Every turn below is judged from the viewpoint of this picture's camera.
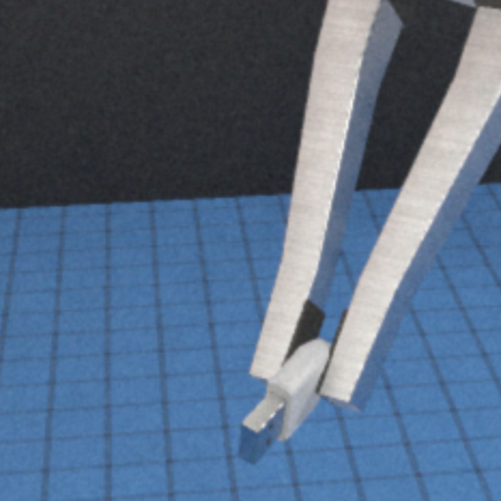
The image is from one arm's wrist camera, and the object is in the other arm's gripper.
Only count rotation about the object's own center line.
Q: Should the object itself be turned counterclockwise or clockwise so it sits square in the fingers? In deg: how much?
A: 16 degrees counterclockwise
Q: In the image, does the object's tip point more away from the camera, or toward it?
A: Toward
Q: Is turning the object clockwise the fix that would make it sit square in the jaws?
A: No
